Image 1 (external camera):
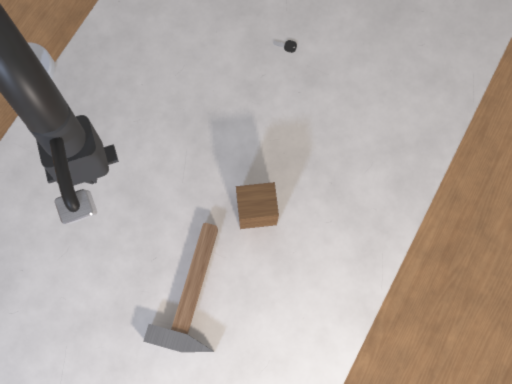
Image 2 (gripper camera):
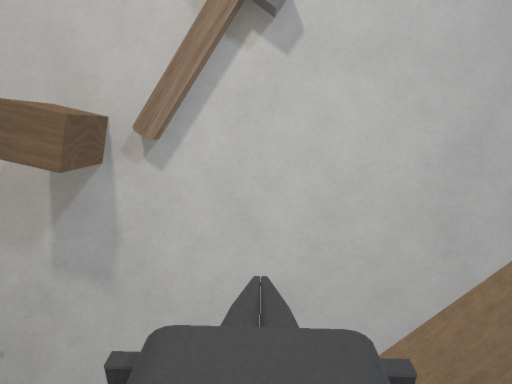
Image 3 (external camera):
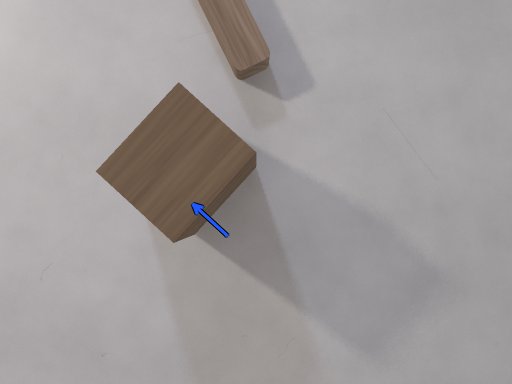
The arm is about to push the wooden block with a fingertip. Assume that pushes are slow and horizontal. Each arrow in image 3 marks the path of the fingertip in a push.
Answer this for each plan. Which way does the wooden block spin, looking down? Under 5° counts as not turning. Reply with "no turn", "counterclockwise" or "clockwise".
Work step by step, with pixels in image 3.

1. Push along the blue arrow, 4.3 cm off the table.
Center of mass: (187, 169)
Path: (227, 235) to (193, 204)
Looking along the push, its line passes 1.3 cm left of the center of mass.
Pushing on the left turns it clockwise.
Answer: clockwise
